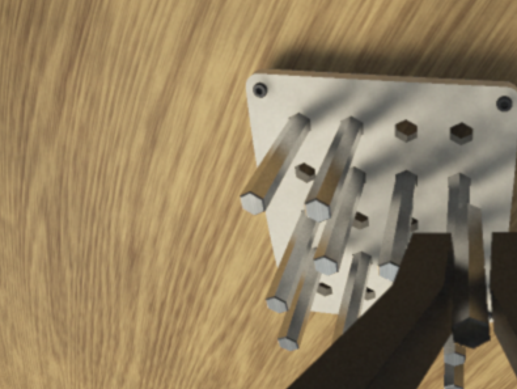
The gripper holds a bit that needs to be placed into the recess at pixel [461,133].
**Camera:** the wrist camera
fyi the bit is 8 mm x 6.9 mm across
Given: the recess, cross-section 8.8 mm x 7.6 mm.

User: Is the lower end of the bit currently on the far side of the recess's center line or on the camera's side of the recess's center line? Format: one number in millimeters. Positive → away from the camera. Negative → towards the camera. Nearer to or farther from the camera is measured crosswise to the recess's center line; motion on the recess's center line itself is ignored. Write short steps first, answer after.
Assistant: Tip at (469, 215), recess at (461, 133)
Gap along the axis ≈ 32.4 mm
Pushed straight in, it lands at (468, 156)
Its miss has a component of 22.0 px away from the camera
Scale that way ≈ 2.64 px/mm
Offset = 22.0 / 2.64 = 8.3 mm
=> 8.3

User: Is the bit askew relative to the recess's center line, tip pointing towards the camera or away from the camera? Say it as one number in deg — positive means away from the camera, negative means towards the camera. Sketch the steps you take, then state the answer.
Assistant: If it were straight, the bit would be seen about 37° from end-on
It's seen about 24° from end-on
Its rear end leans 37 - 24 = 13° towards the camera, so its tip points away from the camera
=> 13

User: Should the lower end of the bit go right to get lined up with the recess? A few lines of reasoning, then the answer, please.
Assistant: Tip at (469, 215), recess at (461, 133)
Gap along the axis ≈ 32.4 mm
Pushed straight in, it lands at (468, 156)
Its miss has a component of 7.8 px right
Scale that way ≈ 3.05 px/mm
Offset = 7.8 / 3.05 = 2.6 mm
=> no

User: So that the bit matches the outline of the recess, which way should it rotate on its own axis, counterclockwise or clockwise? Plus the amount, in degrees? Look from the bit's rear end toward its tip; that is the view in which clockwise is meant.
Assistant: clockwise, 7 degrees

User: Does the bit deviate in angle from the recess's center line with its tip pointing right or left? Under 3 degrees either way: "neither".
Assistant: neither
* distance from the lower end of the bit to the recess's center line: 8.7 mm
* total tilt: 13 degrees
